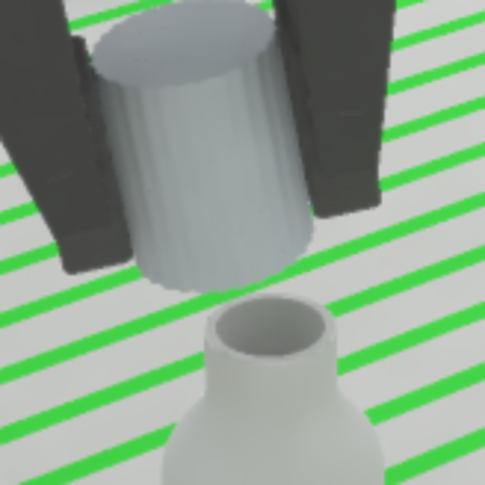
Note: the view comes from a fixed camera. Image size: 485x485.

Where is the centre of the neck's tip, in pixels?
(270, 326)
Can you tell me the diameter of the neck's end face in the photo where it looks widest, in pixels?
133
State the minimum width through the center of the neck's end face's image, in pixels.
72
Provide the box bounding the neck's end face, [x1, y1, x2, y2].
[204, 291, 336, 363]
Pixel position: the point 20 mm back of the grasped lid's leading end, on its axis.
(198, 113)
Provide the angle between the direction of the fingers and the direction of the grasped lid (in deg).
13
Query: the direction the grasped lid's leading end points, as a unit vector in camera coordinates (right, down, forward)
[0.13, 0.88, 0.47]
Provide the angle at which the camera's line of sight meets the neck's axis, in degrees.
57
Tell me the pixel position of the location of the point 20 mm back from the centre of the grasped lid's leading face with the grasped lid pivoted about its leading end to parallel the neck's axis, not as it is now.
(221, 111)
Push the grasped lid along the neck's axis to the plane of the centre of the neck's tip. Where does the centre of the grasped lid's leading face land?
(228, 362)
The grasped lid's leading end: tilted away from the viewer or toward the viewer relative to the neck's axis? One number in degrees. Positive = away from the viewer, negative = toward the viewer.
0
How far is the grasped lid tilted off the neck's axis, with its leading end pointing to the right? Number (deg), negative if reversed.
9
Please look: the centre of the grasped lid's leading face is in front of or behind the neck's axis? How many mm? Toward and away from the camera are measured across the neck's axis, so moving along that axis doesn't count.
9 mm in front
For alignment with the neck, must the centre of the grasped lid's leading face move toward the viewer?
no
